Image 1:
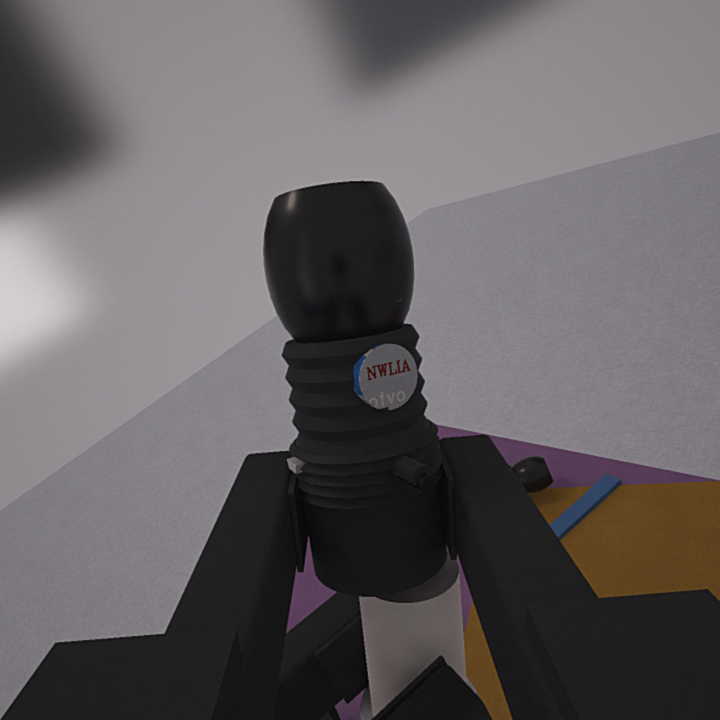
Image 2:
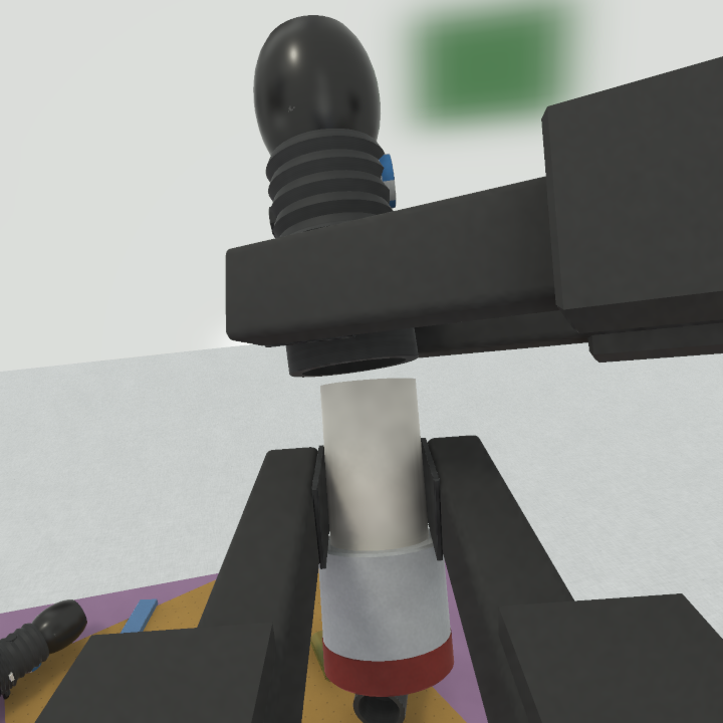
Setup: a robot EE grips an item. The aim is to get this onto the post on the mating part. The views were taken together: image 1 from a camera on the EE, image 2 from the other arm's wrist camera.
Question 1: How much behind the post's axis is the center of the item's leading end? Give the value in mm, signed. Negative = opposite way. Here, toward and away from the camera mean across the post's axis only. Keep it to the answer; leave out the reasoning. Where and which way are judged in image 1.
0.2

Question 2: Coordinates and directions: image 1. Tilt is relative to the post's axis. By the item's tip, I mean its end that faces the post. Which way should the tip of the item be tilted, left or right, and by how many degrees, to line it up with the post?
Left, 2 degrees

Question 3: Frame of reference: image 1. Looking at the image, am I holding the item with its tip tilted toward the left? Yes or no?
No

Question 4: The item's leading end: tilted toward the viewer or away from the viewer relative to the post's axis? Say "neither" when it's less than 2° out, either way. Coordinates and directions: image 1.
toward
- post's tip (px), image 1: (407, 569)
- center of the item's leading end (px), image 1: (380, 556)
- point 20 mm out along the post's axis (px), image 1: (400, 494)
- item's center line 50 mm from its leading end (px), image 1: (352, 357)
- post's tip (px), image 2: (367, 383)
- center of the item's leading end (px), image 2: (354, 367)
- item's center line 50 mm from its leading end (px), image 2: (328, 179)
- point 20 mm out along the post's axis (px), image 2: (362, 308)
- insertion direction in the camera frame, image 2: [0.07, 0.99, -0.11]
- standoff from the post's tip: 3.8 mm
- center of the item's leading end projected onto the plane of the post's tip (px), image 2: (355, 382)
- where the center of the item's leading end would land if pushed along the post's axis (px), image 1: (381, 570)

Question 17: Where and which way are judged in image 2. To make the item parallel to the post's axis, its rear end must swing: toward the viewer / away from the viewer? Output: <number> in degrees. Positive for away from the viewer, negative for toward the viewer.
0
